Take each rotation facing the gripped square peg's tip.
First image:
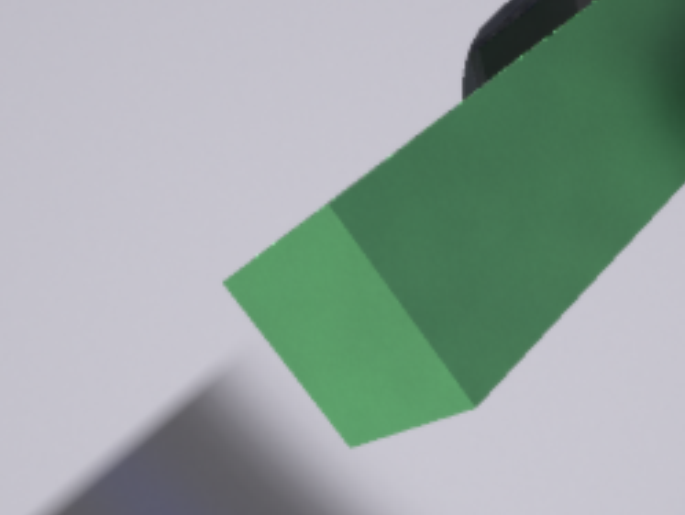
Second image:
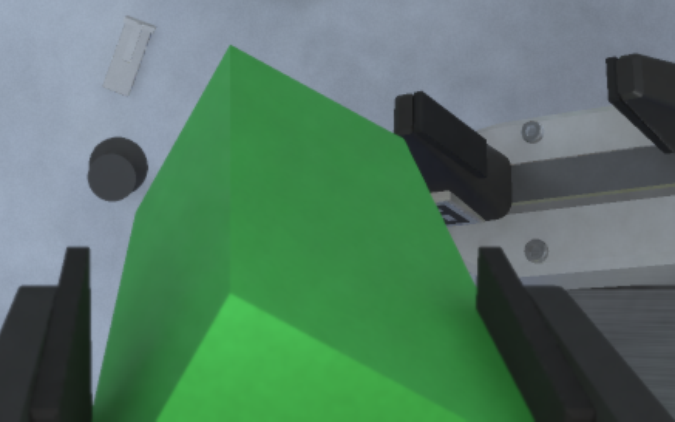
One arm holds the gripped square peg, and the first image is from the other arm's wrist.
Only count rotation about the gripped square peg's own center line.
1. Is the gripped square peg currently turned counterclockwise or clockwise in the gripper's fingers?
counterclockwise
